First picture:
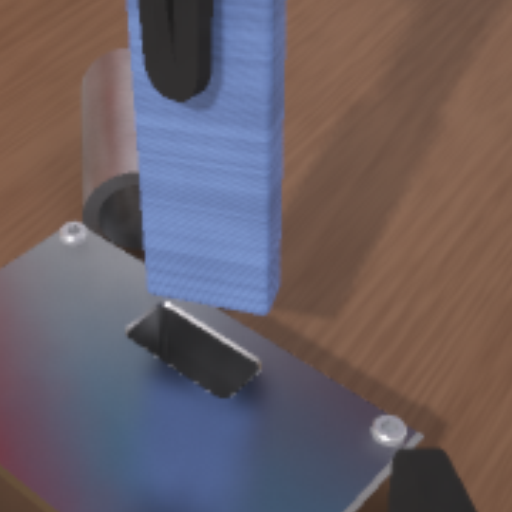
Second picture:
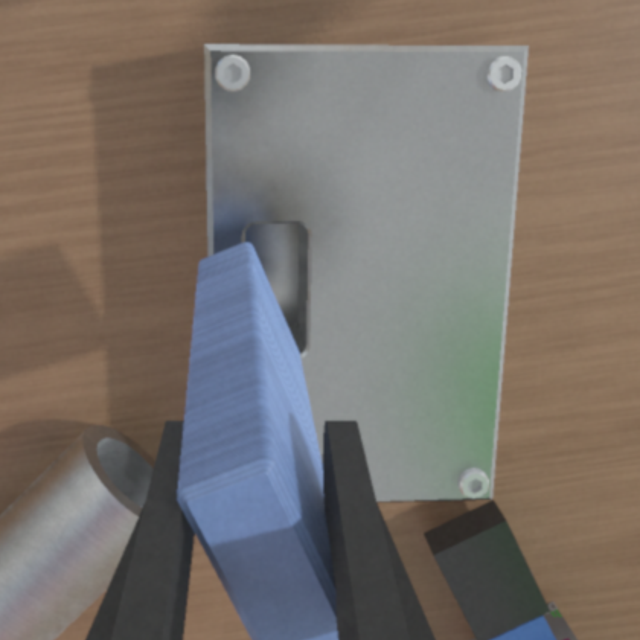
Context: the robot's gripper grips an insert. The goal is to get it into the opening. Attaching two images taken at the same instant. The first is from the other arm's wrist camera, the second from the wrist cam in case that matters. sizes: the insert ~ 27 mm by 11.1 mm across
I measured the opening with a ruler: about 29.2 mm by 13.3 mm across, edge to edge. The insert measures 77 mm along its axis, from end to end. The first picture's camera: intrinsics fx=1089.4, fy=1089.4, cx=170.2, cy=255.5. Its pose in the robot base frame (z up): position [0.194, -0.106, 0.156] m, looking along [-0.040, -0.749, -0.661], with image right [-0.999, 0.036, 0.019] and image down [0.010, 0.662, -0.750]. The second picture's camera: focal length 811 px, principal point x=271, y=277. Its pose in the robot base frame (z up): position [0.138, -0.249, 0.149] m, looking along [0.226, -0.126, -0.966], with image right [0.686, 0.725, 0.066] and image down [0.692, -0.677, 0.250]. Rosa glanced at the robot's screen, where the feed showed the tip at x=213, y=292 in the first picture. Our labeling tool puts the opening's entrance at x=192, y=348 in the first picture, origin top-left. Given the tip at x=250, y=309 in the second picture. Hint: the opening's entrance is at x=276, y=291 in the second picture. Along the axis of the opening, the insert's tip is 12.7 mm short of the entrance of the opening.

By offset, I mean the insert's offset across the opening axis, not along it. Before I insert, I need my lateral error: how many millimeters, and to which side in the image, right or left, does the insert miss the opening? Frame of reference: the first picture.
4 mm, right
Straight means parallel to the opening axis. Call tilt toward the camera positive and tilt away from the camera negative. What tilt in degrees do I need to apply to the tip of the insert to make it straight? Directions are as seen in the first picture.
-4°
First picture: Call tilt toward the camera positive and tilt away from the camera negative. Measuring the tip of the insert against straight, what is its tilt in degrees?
+4°
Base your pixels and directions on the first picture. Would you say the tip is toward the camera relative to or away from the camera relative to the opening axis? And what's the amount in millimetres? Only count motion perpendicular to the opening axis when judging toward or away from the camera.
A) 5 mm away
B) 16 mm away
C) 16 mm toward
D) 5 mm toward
A
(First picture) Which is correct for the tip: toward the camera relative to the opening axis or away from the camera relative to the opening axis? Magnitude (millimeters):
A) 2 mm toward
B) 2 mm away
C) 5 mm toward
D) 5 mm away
D
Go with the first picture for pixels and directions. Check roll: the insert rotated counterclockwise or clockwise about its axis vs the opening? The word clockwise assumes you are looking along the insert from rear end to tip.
Counterclockwise
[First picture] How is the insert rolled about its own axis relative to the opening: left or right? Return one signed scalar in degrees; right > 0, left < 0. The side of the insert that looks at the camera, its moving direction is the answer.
+23
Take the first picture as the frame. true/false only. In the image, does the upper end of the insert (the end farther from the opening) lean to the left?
true
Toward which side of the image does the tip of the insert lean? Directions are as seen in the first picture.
Right
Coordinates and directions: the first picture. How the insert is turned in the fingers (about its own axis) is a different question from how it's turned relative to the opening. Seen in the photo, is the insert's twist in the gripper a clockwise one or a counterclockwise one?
It's a counterclockwise twist.
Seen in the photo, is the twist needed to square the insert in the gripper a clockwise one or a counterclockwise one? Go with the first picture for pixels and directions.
It's a clockwise twist.
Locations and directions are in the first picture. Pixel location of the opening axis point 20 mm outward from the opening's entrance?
x=195, y=281
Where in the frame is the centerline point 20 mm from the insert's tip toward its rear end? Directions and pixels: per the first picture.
x=211, y=216
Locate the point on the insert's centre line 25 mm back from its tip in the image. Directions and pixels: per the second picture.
x=254, y=365
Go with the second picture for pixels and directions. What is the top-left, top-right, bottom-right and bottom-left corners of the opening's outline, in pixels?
x=245, y=224, x=308, y=224, x=306, y=356, x=245, y=357
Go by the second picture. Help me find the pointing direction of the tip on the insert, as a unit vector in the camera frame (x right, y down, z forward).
[-0.05, -0.34, 0.94]
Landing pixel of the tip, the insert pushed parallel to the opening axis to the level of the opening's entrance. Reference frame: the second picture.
x=247, y=291
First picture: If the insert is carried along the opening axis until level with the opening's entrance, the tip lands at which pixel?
x=210, y=333
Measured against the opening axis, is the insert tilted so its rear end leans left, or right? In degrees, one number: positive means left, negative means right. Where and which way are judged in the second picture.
+2
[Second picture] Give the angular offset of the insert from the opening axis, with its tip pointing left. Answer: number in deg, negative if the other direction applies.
-2
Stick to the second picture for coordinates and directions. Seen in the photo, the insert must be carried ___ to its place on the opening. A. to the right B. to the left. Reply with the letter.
A
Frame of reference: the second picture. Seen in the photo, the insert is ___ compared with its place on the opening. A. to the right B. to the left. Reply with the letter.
B
